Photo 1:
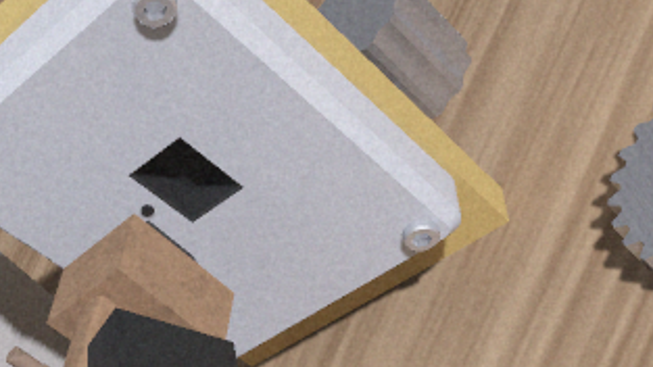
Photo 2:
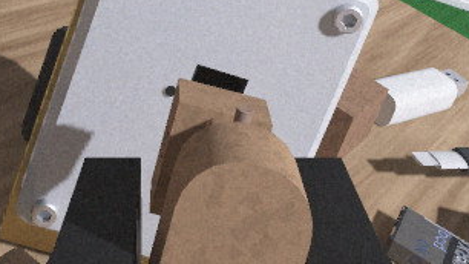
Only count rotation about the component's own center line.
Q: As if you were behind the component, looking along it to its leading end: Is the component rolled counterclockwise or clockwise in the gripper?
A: clockwise
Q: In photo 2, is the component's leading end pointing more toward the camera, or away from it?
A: away
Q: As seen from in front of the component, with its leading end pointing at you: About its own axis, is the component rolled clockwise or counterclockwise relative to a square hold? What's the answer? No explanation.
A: counterclockwise
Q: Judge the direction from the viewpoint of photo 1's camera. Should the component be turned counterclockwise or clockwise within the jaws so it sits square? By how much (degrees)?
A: counterclockwise, 15°
